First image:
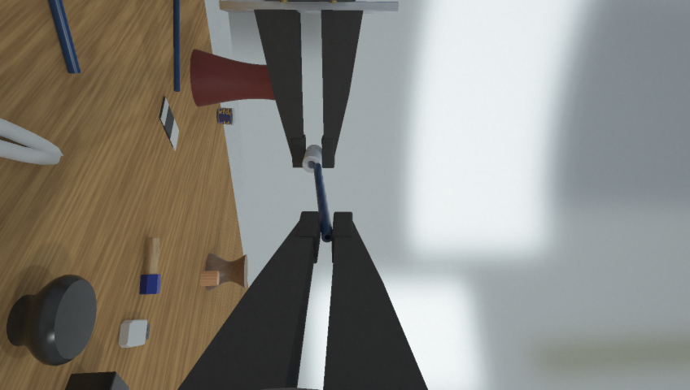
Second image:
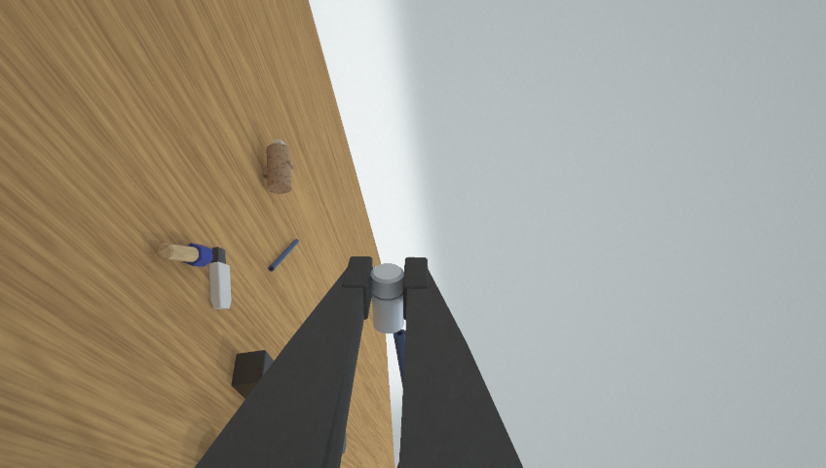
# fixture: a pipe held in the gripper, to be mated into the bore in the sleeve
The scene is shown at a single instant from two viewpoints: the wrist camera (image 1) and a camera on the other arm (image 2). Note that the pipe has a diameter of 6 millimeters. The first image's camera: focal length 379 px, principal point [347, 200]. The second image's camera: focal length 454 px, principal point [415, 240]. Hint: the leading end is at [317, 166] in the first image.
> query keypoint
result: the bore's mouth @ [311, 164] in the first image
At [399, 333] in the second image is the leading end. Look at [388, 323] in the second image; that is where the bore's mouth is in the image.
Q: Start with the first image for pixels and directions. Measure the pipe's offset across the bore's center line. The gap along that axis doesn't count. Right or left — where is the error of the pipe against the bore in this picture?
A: Right
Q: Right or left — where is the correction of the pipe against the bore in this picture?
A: Left
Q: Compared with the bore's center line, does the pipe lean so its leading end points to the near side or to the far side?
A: far side
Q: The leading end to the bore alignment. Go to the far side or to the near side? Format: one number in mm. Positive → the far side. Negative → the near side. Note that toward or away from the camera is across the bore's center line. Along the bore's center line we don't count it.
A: 1.8
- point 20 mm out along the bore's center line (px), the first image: [308, 174]
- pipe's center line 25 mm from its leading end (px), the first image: [318, 178]
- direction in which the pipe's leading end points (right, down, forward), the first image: [-0.12, -0.40, 0.91]
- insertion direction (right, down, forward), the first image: [0.01, -0.45, 0.89]
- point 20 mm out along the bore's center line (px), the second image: [389, 355]
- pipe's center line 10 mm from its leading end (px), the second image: [402, 349]
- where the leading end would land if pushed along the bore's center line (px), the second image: [399, 324]
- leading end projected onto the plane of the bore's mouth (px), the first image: [317, 163]
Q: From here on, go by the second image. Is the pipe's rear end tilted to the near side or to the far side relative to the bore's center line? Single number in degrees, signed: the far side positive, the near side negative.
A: -3
